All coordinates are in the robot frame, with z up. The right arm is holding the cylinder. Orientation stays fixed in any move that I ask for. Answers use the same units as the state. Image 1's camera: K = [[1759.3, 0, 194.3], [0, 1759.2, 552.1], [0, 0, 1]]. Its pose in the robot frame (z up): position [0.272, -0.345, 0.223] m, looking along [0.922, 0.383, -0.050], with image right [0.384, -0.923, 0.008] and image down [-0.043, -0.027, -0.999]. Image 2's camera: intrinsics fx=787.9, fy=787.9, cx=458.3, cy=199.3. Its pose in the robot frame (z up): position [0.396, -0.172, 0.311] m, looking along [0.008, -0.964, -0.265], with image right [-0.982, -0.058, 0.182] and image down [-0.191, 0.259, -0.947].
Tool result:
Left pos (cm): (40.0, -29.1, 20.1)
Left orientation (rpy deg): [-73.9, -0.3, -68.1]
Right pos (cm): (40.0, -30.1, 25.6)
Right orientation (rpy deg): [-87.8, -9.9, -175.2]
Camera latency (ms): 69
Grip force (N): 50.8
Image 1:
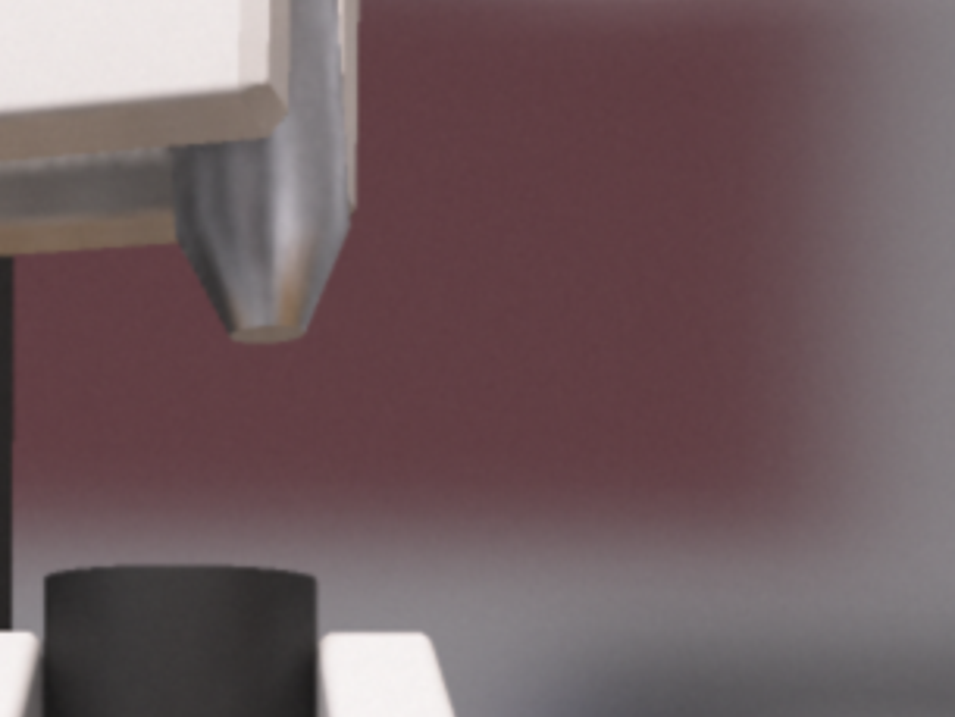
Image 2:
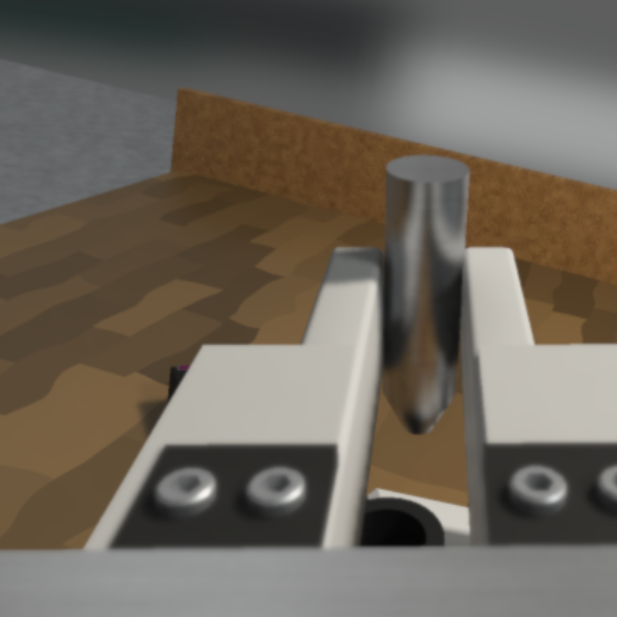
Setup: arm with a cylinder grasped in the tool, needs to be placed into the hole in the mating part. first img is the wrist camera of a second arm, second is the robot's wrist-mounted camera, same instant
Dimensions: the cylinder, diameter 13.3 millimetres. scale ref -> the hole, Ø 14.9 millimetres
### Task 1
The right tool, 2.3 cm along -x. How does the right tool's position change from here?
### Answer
(-2.3, 0.0, 0.0)
